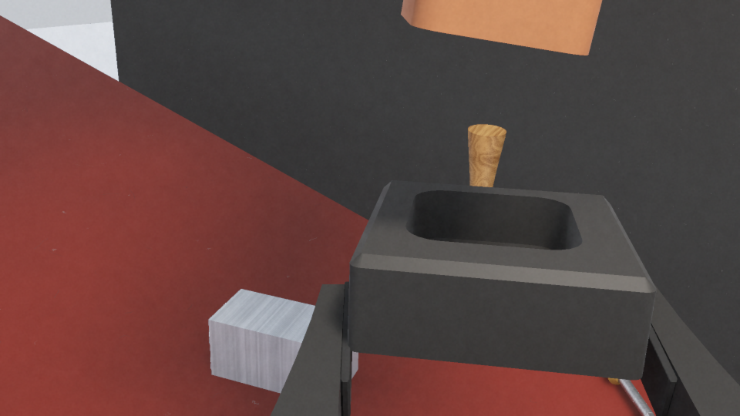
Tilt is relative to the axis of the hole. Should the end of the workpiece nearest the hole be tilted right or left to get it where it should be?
right
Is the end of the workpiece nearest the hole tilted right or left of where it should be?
left
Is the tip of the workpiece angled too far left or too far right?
Too far left
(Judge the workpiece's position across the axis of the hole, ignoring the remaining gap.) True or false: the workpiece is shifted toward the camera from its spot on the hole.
True
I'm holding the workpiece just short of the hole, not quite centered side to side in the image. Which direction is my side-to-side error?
Leftward.
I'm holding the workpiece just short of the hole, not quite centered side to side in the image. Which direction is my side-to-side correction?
Rightward.
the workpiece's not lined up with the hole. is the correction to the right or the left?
to the right
